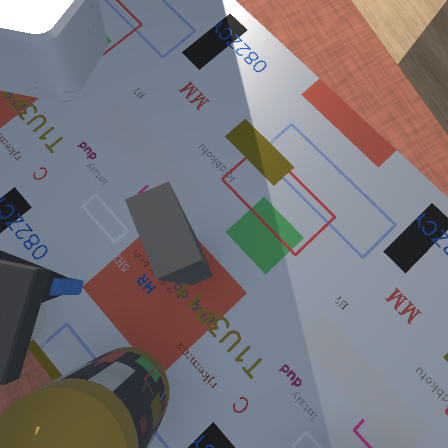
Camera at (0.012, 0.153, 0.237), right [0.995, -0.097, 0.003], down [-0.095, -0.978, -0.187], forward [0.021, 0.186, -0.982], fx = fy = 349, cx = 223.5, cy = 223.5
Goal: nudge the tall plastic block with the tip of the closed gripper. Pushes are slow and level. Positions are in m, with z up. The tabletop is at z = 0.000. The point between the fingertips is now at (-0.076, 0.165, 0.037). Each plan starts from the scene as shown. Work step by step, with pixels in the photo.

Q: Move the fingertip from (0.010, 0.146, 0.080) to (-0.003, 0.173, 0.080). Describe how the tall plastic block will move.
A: Center of mass: (184, 251)
Path: (219, 306) to (184, 248)
The push is 0.080 m up, and the edge of the base is 0.015 m past the center of mass.
Tipping takes table friction over about 0.2, and most tables have more.
Answer: It starts to tip over.

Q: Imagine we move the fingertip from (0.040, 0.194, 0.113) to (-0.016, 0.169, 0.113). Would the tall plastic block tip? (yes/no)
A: Center of mass: (184, 251)
Path: (287, 171) to (138, 251)
The push is 0.113 m up, and the edge of the base is 0.008 m past the center of mass.
Tipping takes table friction over about 0.1, and most tables have more.
Answer: yes
